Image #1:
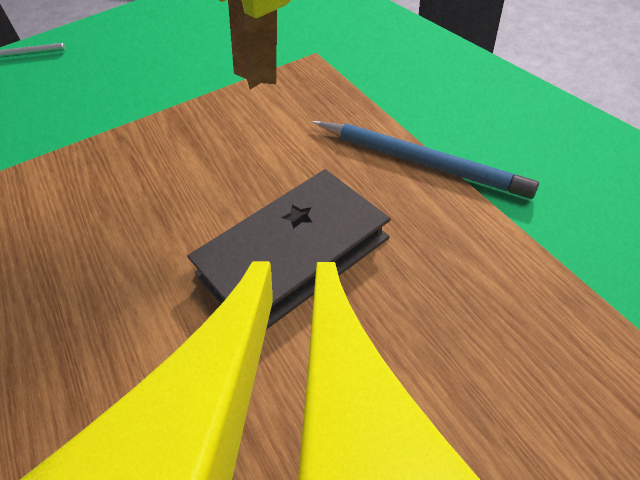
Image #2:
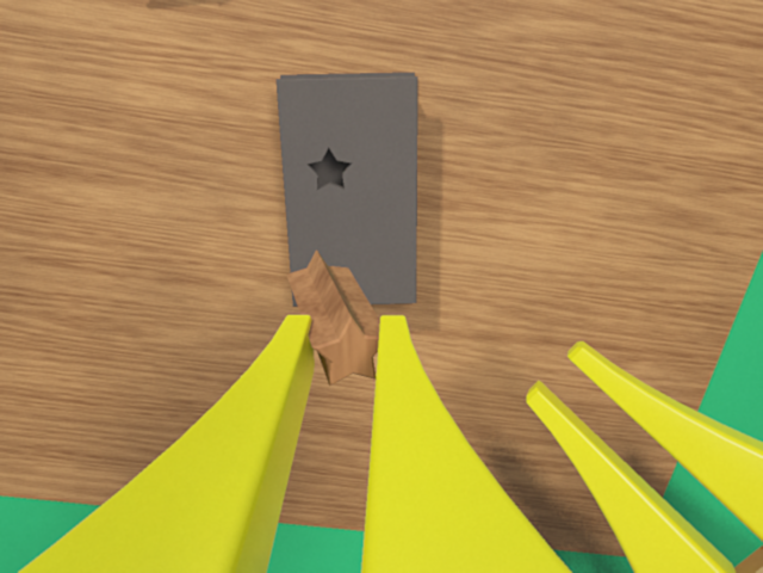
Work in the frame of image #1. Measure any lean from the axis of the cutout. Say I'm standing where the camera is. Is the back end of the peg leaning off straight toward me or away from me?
Toward
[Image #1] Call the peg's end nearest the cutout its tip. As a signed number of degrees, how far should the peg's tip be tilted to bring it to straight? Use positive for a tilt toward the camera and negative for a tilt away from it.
+11°
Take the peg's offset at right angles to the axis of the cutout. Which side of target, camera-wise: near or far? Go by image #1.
Near.
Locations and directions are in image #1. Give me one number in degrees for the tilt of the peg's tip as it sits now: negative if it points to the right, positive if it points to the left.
+7°
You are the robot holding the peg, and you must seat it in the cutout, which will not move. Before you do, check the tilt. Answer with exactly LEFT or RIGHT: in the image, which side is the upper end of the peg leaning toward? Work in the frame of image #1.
RIGHT
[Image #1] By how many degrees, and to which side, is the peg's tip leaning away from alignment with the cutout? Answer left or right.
7 degrees, left
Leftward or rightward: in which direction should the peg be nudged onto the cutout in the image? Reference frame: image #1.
Rightward
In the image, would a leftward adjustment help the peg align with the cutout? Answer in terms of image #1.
No
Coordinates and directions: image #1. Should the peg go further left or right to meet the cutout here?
right
